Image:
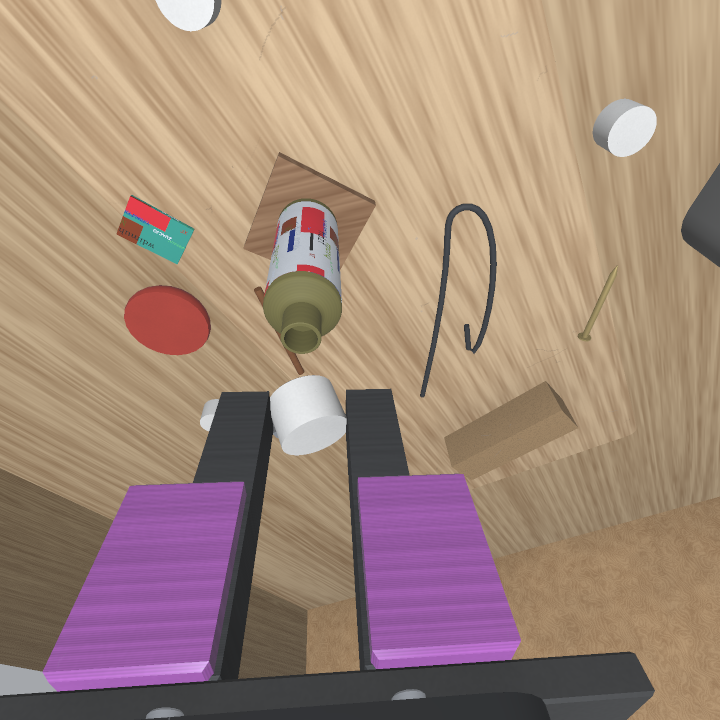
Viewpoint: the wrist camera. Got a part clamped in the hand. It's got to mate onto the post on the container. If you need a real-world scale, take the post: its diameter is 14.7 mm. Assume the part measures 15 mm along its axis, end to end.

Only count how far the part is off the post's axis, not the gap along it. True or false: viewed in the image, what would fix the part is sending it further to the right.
False
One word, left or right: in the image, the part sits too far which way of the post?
right
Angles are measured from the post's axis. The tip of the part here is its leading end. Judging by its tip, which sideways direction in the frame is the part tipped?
Left
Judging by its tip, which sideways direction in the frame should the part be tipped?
Right
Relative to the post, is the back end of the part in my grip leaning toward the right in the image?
Yes
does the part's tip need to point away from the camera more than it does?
yes
